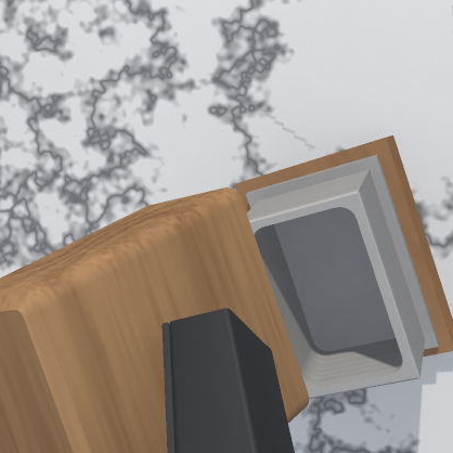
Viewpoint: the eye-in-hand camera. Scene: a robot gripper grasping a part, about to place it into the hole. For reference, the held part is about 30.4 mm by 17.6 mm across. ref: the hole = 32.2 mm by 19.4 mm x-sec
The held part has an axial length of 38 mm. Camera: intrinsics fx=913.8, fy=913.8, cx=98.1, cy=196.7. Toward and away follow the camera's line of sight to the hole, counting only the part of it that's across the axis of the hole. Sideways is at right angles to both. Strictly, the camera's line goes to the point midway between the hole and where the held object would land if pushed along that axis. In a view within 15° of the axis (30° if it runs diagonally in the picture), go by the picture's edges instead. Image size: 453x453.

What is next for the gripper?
Swing the part's rear end 15 degrees right and 16 degrees toward the camera, pivoting on its leading end. Move the part 12.9 mm right and 10.4 mm away from the camera. Then push it straight in.
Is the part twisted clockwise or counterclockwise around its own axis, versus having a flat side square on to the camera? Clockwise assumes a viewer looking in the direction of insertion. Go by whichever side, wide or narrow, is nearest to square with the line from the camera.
clockwise
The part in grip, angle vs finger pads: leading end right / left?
right
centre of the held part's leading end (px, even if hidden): (226, 301)
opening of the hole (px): (326, 300)
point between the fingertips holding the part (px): (98, 364)
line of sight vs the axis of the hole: 20 degrees
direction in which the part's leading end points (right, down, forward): [0.66, -0.30, 0.69]
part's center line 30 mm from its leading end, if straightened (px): (157, 393)
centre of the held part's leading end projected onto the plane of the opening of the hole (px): (289, 217)
